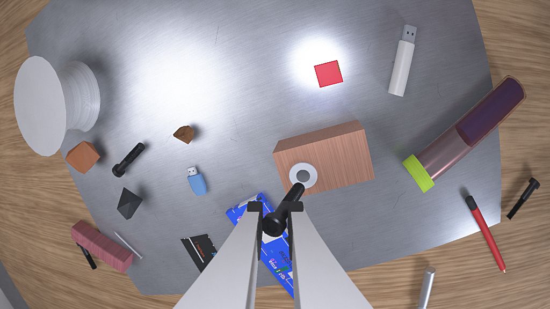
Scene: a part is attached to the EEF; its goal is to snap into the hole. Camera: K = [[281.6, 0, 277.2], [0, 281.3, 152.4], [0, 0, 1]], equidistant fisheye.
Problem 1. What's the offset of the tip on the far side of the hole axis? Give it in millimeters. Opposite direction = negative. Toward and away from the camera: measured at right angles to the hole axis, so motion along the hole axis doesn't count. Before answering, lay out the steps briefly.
Tip at (299, 187), hole at (303, 176)
Gap along the axis ≈ 10.3 mm
Pushed straight in, it lands at (300, 181)
Its miss has a component of 5.3 px further from the camera
Scale that way ≈ 1.39 px/mm
Offset = 5.3 / 1.39 = 3.8 mm
Final answer: +3.8
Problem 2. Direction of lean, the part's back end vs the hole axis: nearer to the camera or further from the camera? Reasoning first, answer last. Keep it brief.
Tip at (299, 187)
30 mm back along its center line: (281, 212)
If it were straight, that would be at (295, 211)
The difference has a component of 4.1 px further from the camera
At about 1.6 px/mm, that's 4.1 / 1.6 = 2.6 mm
Its back end leans asin(2.6 / 30) = 5° that way, so its tip points nearer to the camera
Final answer: Further
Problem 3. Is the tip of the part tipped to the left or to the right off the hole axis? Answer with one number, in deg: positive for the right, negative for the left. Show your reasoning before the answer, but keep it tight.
Tip at (299, 187)
30 mm back along its center line: (281, 212)
If it were straight, that would be at (295, 211)
The difference has a component of 12.9 px to the left
At about 1.87 px/mm, that's 12.9 / 1.87 = 6.9 mm
Its back end leans asin(6.9 / 30) = 13° that way, so its tip points to the right
Final answer: +13
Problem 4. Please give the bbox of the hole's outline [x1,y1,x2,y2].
[296, 169, 310, 182]
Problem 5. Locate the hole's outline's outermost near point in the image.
(304, 169)
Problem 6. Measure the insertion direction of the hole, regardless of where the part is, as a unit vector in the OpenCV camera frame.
[0.14, -0.31, 0.94]
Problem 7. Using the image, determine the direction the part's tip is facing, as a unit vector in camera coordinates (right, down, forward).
[0.37, -0.35, 0.86]
